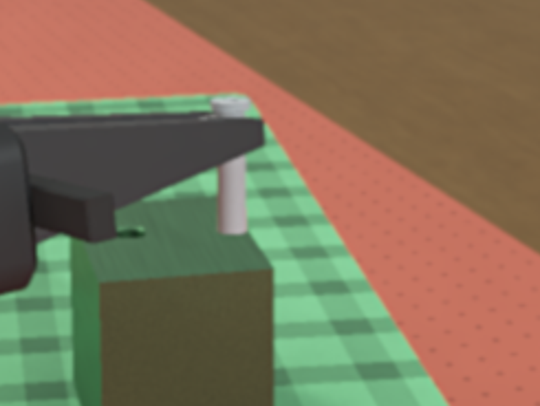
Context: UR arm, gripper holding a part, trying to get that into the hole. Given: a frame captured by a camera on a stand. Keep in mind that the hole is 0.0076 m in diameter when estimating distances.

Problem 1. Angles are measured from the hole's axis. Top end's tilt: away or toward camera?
away
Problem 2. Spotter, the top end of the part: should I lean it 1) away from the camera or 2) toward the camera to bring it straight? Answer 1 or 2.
2
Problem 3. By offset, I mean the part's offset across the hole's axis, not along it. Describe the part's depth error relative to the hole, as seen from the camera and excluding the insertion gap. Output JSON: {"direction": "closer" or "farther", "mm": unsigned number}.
{"direction": "closer", "mm": 22.5}
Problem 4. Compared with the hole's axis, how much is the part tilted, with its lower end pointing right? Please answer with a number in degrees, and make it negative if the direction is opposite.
0.3
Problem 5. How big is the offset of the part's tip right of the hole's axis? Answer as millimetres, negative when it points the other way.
24.1
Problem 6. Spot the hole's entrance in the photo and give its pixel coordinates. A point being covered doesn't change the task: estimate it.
(130, 232)
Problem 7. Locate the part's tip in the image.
(232, 230)
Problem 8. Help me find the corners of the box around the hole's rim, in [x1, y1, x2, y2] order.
[114, 227, 145, 238]
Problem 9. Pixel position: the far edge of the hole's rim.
(130, 227)
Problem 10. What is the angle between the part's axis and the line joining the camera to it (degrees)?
77.2°
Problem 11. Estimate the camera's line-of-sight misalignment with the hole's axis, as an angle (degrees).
69.8°
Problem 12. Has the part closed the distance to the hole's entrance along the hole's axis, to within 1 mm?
No
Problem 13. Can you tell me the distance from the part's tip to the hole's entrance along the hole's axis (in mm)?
8.5 mm
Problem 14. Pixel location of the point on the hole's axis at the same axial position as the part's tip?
(129, 199)
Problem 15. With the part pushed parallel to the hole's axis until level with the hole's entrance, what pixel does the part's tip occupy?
(232, 265)
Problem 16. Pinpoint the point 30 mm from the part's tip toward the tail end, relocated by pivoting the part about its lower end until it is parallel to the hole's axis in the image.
(231, 105)
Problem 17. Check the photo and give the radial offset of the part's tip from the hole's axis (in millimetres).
33.0 mm
